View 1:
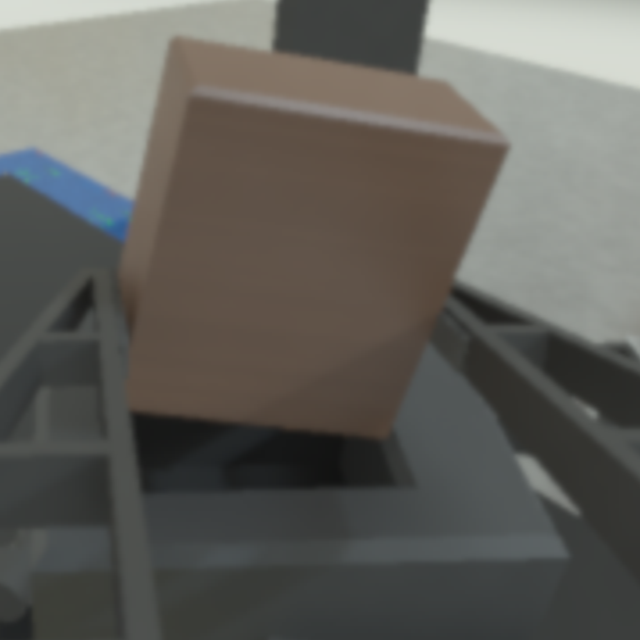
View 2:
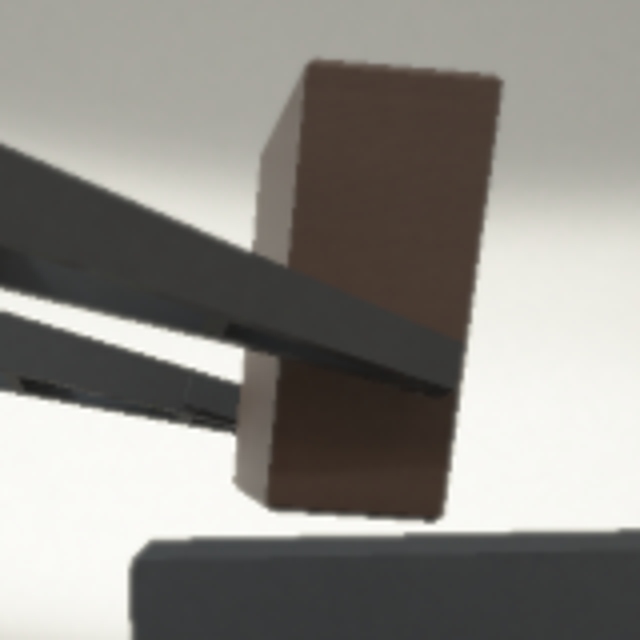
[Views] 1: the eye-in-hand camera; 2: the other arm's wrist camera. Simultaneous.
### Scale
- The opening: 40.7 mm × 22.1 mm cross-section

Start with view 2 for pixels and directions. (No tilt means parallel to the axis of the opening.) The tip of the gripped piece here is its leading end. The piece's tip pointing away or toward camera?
away

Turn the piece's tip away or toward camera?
toward

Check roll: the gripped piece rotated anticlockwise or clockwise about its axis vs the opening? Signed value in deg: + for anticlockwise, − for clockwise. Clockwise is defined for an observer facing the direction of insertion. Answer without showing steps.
0

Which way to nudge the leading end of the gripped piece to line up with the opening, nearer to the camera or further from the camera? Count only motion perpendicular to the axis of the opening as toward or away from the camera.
nearer

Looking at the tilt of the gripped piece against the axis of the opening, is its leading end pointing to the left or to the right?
left

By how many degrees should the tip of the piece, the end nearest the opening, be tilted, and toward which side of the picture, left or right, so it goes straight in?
7° to the right

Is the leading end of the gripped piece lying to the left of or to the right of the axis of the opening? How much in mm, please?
2.4 mm right

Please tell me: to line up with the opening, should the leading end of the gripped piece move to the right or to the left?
left
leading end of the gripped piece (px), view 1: (239, 382)
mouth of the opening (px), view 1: (246, 424)
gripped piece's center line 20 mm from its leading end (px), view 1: (274, 269)
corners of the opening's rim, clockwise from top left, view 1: (109, 378), (359, 373), (400, 477), (116, 484)
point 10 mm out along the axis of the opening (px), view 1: (253, 375)
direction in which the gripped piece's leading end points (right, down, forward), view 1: [-0.18, 0.86, 0.48]
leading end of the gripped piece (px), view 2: (323, 504)
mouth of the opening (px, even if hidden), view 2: (305, 551)
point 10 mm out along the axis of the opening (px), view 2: (304, 476)
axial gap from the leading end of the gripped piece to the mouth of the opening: 6.3 mm
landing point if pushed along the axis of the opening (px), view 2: (323, 551)
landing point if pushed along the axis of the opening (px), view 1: (235, 412)
